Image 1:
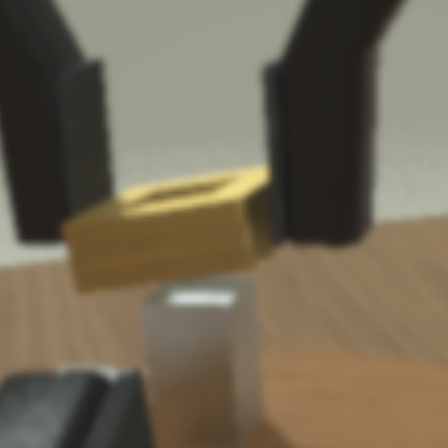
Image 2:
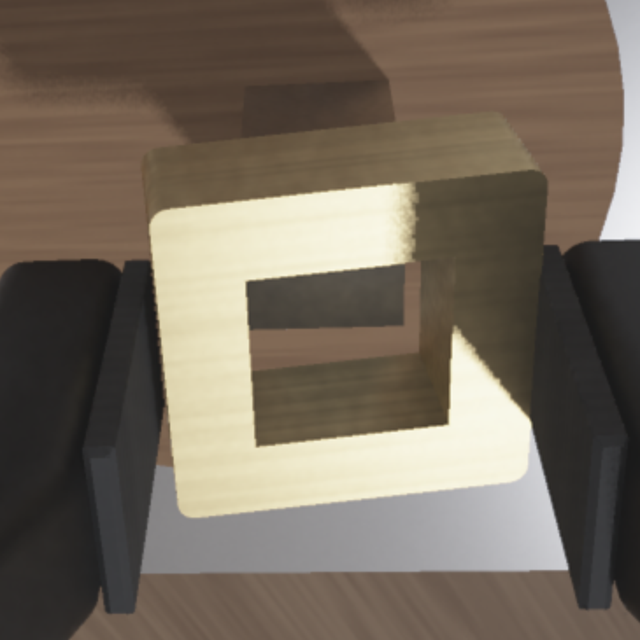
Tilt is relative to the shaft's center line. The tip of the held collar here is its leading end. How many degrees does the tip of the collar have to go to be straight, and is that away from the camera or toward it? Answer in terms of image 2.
2°, away from the camera
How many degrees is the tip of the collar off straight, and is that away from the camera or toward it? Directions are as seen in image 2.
2°, toward the camera
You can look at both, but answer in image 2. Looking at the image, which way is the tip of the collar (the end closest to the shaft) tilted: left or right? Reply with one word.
left
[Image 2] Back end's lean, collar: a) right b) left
a
